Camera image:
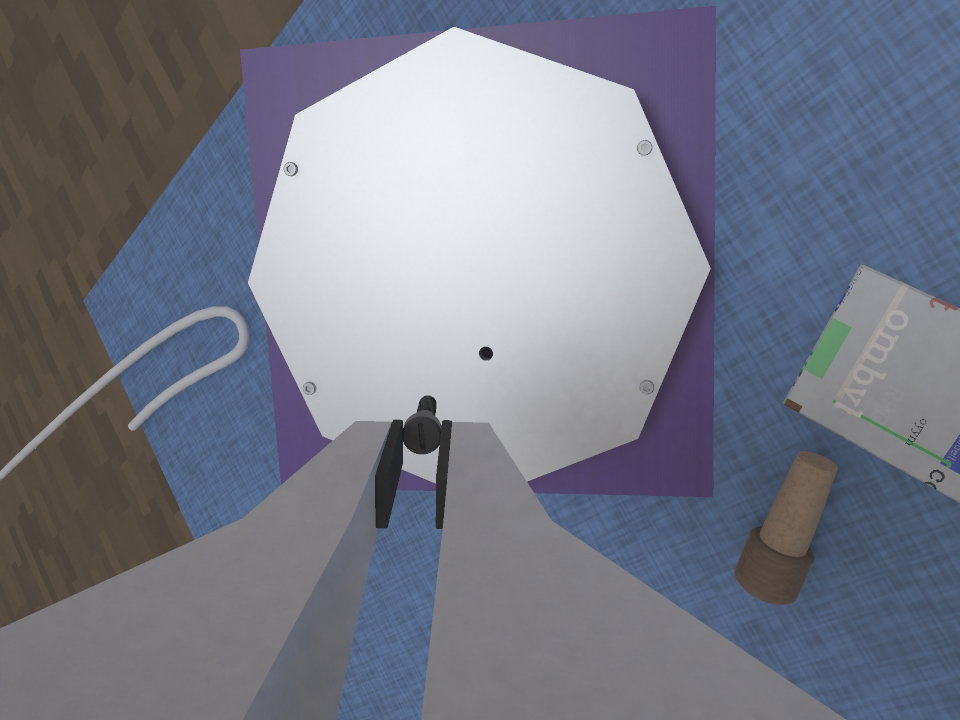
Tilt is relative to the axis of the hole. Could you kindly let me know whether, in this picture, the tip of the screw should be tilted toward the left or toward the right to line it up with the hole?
The tip should be tilted toward the right.
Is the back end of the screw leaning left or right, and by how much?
Right, 12°
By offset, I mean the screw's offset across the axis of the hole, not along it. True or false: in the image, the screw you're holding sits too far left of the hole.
True
